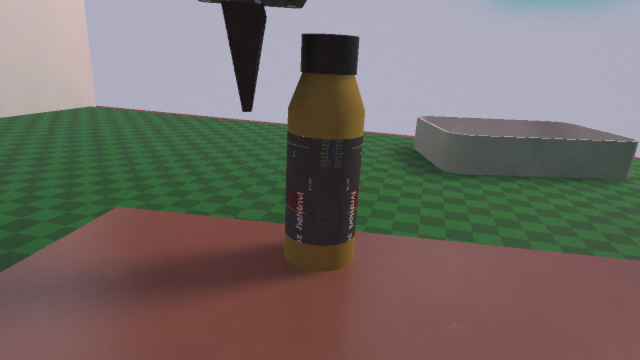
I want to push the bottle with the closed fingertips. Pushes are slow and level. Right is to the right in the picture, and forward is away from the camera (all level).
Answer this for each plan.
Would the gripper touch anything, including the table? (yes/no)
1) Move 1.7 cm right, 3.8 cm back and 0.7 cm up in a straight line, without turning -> no
